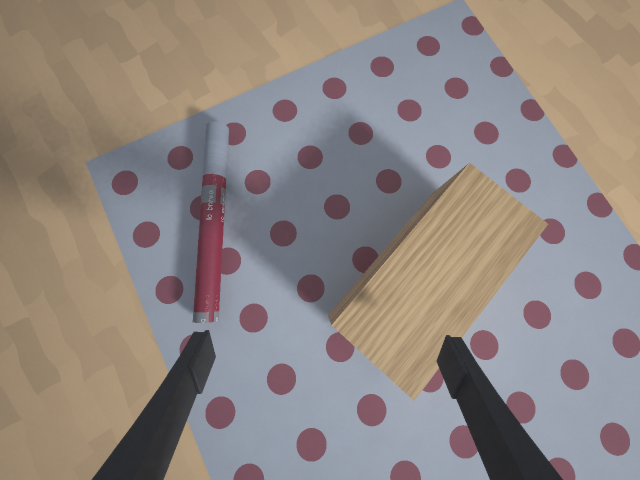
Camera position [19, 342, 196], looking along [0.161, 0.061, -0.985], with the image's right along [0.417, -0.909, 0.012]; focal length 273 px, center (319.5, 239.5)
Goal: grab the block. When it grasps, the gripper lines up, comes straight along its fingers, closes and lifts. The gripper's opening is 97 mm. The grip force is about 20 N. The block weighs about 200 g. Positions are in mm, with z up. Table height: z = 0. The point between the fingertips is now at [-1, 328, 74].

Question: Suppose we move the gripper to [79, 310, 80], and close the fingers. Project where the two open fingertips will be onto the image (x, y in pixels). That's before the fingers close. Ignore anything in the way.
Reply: [329, 191] and [545, 196]

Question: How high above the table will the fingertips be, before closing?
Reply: 80 mm

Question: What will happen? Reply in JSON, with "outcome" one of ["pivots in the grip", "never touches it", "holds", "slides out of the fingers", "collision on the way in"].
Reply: {"outcome": "never touches it"}

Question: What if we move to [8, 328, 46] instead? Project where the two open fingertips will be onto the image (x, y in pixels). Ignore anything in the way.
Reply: [241, 316] and [422, 320]

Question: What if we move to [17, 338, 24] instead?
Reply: [241, 291] and [398, 295]

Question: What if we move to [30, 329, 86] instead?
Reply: [237, 273] and [479, 278]

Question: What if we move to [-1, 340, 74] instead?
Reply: [188, 331] and [414, 335]
